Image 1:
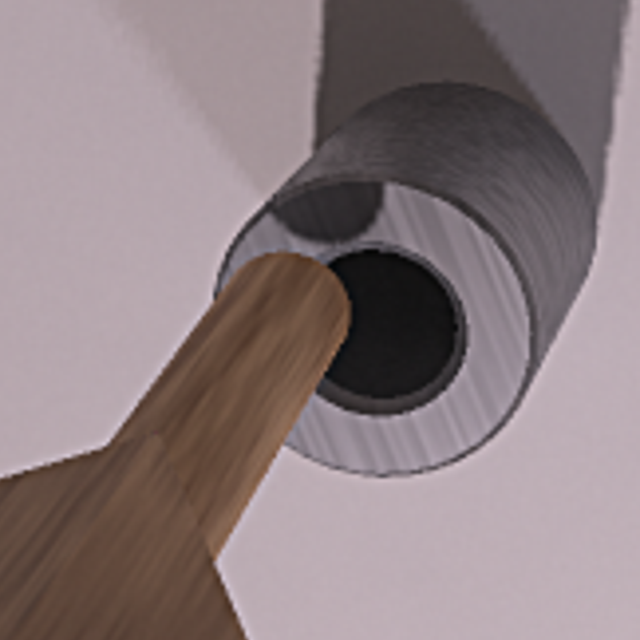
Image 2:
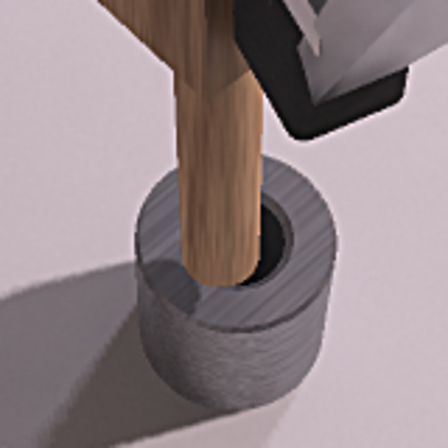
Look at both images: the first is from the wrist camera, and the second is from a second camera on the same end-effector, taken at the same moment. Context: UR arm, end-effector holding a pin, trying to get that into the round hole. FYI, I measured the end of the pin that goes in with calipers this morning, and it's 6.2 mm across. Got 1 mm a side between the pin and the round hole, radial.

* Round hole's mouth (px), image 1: [374, 329]
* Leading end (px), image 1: [286, 310]
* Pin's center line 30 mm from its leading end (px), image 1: [108, 582]
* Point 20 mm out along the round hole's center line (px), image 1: [259, 487]
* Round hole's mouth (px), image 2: [235, 237]
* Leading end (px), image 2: [220, 252]
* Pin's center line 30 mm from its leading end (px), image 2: [218, 38]
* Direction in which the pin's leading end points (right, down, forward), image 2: [0.05, 0.57, 0.82]
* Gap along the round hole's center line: 5.1 mm
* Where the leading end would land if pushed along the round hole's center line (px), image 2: [219, 279]
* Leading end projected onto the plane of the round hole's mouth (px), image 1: [314, 276]
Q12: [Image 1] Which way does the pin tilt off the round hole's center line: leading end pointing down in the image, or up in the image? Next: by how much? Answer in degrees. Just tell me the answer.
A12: 0°
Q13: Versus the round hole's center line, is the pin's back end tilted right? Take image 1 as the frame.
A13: Yes
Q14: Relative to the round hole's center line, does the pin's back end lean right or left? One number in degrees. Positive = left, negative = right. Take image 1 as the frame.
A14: -3
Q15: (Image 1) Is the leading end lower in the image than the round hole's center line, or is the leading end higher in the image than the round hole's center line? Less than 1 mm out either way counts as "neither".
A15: Higher
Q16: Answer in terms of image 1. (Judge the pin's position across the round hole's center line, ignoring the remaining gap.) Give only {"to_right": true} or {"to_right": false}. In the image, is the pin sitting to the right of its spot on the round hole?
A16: {"to_right": false}
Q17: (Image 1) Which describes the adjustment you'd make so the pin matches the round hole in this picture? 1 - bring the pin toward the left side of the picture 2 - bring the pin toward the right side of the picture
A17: 2
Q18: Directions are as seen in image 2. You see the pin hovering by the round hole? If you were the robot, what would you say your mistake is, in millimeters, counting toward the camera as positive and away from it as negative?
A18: +3.9 mm
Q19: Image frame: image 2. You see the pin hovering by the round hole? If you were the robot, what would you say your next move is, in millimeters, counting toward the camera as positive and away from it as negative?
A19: -3.9 mm
